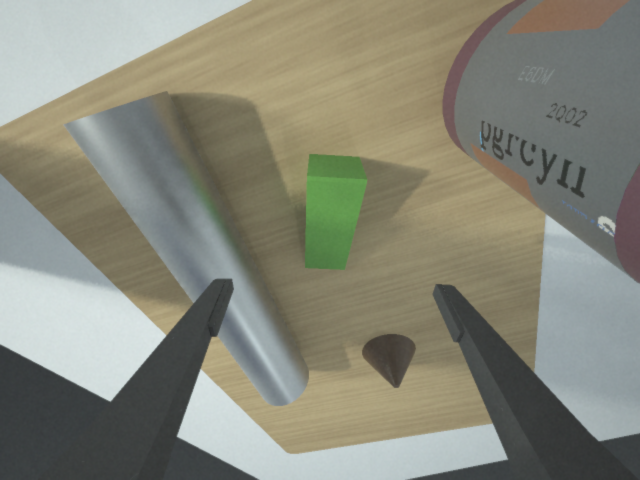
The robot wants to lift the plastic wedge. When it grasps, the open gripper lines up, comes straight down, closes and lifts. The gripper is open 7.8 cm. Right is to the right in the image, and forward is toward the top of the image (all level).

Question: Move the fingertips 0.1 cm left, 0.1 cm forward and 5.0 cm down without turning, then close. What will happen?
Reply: It's held firmly, and lifts cleanly.

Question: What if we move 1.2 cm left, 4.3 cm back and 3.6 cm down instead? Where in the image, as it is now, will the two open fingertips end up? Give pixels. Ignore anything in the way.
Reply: (240, 296) and (375, 300)

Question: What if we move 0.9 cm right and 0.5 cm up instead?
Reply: (254, 292) and (461, 297)

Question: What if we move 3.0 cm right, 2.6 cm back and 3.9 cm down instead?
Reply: (313, 269) and (454, 273)

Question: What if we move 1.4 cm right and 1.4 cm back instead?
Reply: (273, 308) and (459, 313)

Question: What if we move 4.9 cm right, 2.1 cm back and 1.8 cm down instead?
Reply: (352, 290) and (514, 294)

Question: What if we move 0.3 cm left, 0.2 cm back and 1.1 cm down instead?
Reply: (232, 269) and (416, 273)

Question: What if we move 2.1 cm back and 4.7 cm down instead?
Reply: (260, 253) and (398, 257)
